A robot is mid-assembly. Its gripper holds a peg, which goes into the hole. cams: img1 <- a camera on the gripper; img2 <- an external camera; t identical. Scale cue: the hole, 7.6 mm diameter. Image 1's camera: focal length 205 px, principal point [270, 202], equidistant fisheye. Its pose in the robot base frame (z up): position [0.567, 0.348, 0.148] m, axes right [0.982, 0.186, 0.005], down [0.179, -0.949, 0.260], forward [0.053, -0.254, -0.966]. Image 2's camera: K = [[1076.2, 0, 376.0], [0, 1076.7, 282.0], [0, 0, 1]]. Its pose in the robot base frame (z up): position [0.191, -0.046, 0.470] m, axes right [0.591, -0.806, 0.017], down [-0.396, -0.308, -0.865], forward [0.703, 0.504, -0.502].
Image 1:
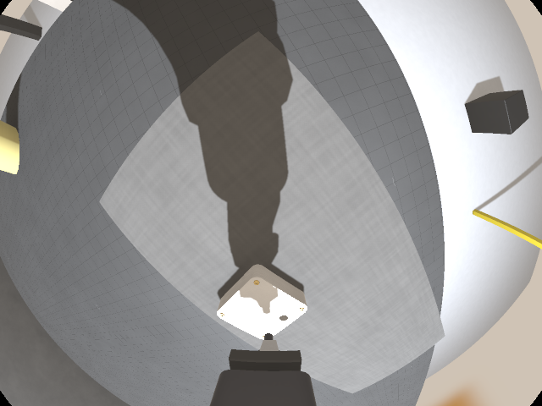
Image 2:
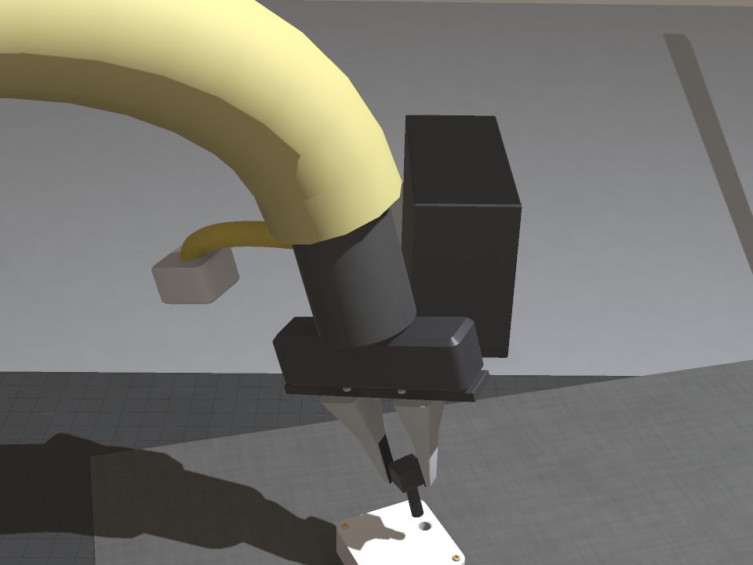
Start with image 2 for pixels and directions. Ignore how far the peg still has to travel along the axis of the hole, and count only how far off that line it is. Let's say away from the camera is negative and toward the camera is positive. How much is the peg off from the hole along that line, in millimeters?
+12.6 mm

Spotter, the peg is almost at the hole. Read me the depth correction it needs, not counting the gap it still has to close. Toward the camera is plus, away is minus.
-12.6 mm

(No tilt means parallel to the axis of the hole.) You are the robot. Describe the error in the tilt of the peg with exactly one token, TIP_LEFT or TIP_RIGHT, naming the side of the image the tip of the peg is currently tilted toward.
TIP_RIGHT

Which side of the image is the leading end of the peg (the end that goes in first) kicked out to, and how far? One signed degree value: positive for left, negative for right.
-14°

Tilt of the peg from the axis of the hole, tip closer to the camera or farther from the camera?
closer
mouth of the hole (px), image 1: [283, 318]
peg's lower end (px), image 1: [268, 336]
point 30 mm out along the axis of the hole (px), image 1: [285, 344]
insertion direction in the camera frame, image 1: [-0.01, -0.26, 0.97]
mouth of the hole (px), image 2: [424, 525]
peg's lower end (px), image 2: [417, 513]
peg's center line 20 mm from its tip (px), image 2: [410, 485]
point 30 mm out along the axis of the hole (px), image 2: [426, 487]
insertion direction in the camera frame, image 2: [-0.02, 0.86, 0.50]
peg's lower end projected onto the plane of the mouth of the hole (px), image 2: [416, 539]
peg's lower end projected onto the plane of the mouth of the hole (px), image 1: [268, 319]
